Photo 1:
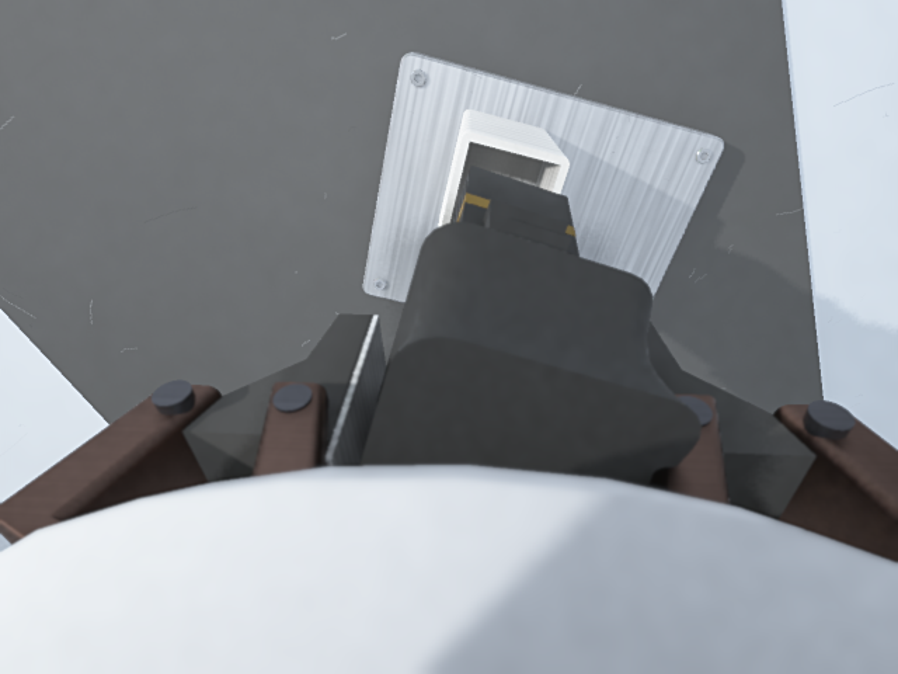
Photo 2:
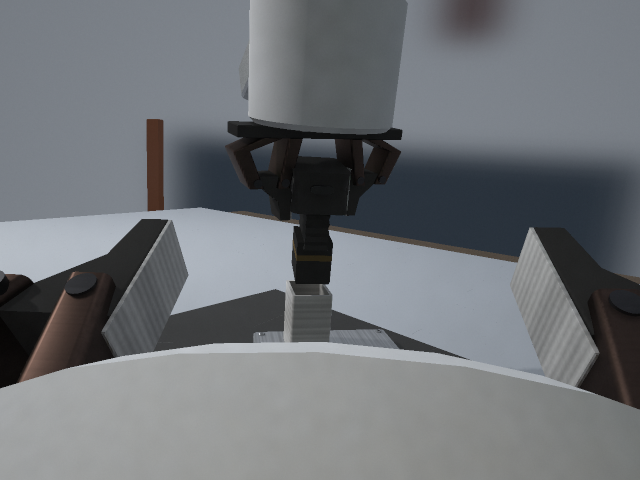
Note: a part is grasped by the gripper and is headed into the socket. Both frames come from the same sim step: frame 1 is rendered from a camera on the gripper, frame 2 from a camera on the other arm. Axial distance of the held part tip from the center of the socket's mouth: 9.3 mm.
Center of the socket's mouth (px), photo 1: (497, 217)
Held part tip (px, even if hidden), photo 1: (495, 239)
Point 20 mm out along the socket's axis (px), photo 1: (502, 248)
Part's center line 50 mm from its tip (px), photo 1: (488, 405)
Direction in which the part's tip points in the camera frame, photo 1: [0.07, -0.62, 0.78]
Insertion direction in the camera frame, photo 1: [0.02, -0.50, 0.87]
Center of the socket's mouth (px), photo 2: (308, 287)
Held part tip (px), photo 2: (309, 274)
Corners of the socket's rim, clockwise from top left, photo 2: (288, 280), (319, 280), (329, 295), (295, 295)
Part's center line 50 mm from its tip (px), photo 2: (315, 195)
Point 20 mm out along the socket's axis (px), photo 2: (310, 256)
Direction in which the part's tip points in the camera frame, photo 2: [-0.07, 0.94, 0.34]
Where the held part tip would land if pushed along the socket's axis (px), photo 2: (308, 288)
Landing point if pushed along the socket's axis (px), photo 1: (494, 226)

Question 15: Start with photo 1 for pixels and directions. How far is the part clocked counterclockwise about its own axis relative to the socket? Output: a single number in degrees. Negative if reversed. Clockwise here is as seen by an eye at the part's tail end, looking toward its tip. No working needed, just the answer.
-3

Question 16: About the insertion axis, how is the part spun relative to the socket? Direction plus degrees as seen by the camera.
CW 3°

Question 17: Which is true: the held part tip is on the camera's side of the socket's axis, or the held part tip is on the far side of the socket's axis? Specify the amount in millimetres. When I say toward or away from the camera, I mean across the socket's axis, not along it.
Far side, 2 mm

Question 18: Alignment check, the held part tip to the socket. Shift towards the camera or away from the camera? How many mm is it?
Towards, 2 mm

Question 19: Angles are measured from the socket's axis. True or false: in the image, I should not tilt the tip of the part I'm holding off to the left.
False

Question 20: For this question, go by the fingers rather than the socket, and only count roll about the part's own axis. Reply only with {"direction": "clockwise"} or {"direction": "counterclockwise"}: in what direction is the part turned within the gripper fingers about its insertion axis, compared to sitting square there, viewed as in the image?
{"direction": "clockwise"}

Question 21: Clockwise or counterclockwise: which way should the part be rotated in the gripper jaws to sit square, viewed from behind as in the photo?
Counterclockwise

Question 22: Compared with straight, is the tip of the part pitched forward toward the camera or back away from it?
The tip is pitched forward toward the camera.

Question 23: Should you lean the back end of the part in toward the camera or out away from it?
toward

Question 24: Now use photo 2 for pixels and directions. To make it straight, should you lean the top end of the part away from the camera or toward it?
away

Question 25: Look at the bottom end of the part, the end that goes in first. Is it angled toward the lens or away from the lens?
away
